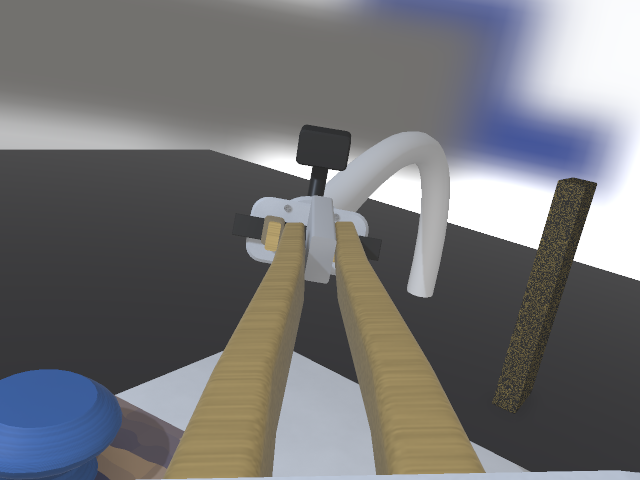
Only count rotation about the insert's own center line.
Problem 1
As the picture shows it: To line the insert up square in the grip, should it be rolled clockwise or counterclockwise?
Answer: counterclockwise
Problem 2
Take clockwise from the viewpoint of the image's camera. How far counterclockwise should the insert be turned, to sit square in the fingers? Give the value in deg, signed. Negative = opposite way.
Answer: 11
